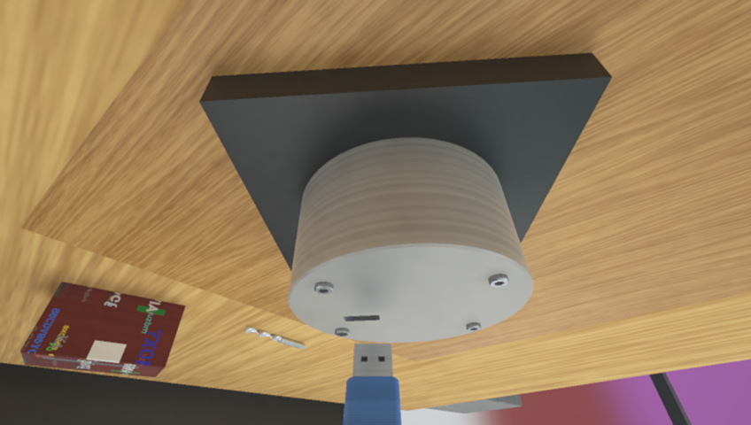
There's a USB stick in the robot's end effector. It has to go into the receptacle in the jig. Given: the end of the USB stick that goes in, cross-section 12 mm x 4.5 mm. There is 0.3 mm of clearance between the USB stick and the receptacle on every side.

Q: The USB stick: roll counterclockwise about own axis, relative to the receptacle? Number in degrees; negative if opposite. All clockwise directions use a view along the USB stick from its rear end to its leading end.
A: -3
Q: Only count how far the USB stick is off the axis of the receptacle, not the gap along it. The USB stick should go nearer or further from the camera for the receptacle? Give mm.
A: Further, 4.1 mm.
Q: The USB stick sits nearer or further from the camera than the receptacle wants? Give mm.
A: Nearer, 4.1 mm.
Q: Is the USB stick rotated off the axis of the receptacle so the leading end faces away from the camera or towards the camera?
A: Away
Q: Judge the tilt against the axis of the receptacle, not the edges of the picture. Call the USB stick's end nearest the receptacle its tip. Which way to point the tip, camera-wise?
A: Toward the camera.
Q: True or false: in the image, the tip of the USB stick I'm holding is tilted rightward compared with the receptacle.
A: True
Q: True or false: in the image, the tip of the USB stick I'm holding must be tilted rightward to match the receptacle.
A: False
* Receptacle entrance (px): (361, 318)
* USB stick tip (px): (373, 347)
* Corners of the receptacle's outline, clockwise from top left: (343, 316), (379, 315), (379, 320), (345, 321)
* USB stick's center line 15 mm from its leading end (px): (372, 393)
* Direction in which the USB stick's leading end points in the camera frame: [0.00, -0.52, 0.85]
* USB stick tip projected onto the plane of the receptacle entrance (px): (372, 313)
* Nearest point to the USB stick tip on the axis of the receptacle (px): (361, 351)
